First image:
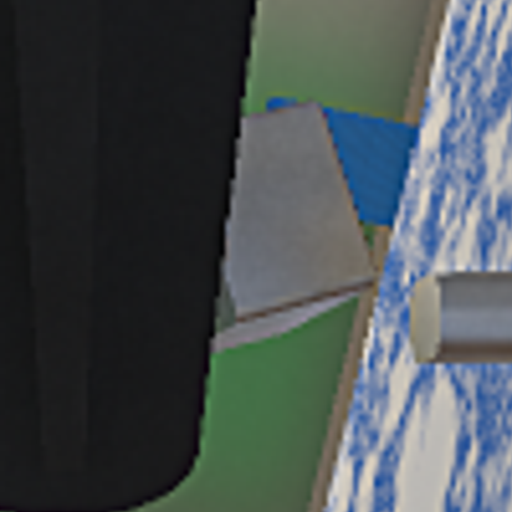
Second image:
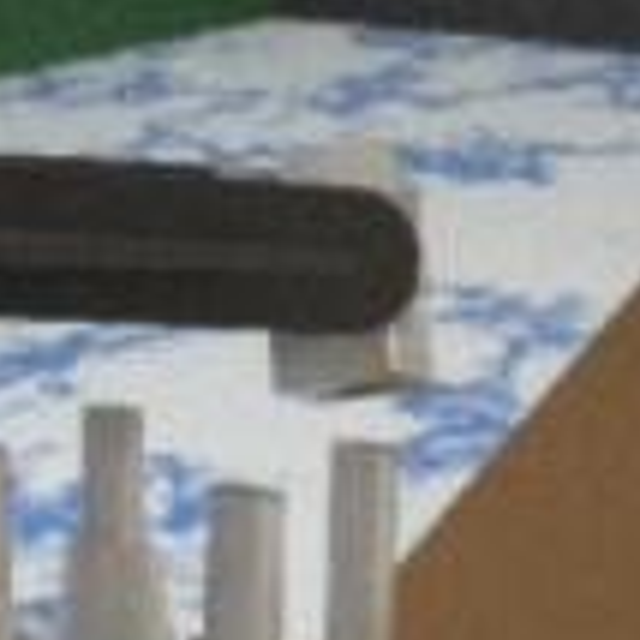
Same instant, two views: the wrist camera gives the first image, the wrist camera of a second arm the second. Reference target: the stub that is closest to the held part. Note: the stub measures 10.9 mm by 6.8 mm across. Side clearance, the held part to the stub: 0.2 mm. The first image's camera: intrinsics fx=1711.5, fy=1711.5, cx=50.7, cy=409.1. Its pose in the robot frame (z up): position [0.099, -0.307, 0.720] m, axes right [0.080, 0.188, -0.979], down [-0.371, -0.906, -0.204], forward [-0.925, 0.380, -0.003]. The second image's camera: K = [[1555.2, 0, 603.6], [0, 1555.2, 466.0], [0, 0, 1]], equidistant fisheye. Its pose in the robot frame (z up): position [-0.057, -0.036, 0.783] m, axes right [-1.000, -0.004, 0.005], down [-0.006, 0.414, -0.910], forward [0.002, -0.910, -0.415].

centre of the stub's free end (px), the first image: x=424, y=319
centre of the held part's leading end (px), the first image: x=298, y=222
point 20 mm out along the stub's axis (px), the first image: x=173, y=322
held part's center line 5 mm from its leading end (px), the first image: x=244, y=236
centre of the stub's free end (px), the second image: x=364, y=444
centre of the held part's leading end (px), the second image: x=354, y=391
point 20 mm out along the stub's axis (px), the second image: x=370, y=309
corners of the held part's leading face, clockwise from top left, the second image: x=269, y=394, x=397, y=371, x=437, y=388, x=316, y=408
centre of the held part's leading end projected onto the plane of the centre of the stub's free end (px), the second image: x=352, y=457
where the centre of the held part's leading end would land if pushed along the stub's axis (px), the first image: x=415, y=221
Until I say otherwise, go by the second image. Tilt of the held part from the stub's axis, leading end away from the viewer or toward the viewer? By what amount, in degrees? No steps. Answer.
toward, 21 degrees
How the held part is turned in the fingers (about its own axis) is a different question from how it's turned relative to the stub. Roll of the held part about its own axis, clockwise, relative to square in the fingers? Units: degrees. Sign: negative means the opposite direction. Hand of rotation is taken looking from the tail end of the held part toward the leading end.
24
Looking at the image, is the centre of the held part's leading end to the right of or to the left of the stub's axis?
left
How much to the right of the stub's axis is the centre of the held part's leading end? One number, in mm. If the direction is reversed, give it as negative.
-1.7
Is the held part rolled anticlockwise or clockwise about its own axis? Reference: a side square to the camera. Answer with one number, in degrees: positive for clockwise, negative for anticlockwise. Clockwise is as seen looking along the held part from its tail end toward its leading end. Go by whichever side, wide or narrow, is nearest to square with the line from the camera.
23
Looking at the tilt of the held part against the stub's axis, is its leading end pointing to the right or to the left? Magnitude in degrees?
right, 7 degrees
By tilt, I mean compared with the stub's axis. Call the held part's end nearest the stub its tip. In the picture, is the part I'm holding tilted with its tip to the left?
No
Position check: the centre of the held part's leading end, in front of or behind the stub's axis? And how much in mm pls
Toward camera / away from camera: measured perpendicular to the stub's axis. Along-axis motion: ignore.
in front, 8.4 mm
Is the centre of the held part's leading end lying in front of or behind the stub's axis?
in front
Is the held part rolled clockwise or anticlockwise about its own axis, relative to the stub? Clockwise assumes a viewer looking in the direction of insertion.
anticlockwise
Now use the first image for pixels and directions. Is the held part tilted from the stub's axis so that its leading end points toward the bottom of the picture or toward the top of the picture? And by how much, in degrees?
up, 13 degrees
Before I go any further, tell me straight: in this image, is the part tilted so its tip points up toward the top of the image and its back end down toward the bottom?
Yes
